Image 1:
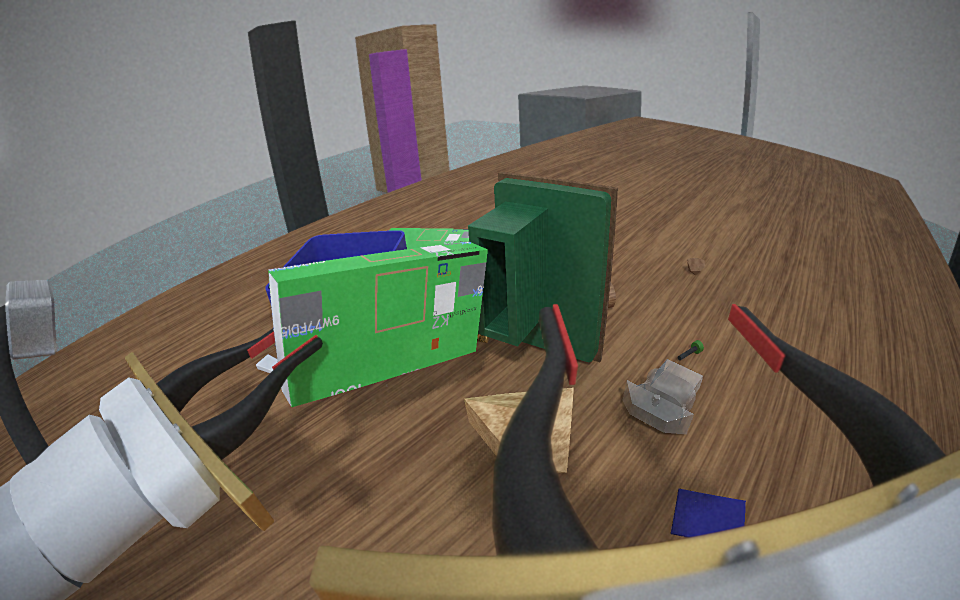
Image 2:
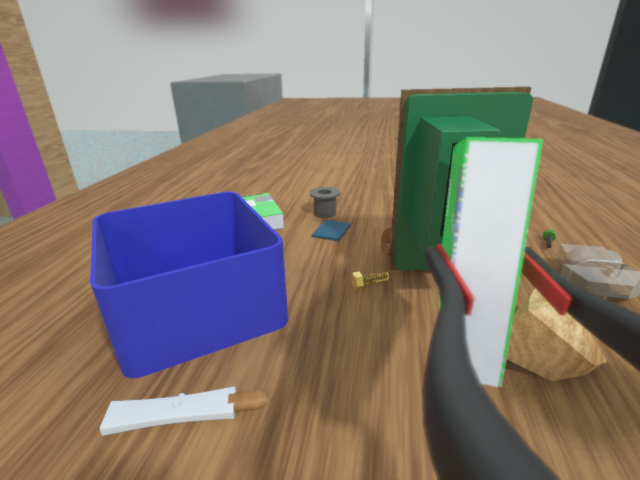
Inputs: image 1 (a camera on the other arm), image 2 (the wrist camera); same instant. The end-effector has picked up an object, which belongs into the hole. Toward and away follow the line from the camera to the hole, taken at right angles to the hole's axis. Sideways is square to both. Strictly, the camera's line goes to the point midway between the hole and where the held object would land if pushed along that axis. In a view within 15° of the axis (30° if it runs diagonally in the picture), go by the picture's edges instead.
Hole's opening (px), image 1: (493, 289)
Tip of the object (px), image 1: (472, 297)
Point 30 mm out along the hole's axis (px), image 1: (468, 312)
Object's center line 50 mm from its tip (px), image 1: (403, 313)
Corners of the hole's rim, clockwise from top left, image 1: (477, 238), (504, 243), (507, 335), (484, 328)
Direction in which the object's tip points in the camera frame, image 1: [0.76, -0.18, 0.63]
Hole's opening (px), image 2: (460, 200)
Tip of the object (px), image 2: (462, 208)
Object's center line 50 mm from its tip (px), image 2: (468, 223)
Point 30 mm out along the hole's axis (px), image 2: (478, 220)
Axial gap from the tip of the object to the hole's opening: 17.5 mm
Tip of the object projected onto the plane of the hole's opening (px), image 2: (452, 197)
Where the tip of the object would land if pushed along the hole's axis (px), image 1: (487, 285)
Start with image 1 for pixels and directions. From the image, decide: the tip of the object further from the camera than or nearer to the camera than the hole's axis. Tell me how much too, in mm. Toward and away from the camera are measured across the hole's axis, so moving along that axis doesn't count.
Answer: Further, 1.8 mm
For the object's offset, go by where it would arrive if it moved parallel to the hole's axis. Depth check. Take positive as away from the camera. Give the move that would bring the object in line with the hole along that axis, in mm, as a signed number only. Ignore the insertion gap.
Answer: -1.8
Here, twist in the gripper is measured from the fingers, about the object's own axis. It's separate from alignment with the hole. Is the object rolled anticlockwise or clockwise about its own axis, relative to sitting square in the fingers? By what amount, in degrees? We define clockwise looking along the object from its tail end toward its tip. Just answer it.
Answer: Clockwise, 2 deg
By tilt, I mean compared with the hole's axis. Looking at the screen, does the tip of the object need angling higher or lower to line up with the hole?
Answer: Higher
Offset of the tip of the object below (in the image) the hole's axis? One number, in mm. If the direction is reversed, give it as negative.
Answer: -4.8
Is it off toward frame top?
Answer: Yes
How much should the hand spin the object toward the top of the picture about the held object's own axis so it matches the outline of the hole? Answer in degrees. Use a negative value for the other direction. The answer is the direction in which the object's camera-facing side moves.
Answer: 1
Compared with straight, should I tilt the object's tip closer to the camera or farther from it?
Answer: Farther from the camera.
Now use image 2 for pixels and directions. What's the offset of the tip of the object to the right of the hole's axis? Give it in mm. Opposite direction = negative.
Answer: -4.8
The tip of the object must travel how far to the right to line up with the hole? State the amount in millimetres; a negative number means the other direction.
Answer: 4.8
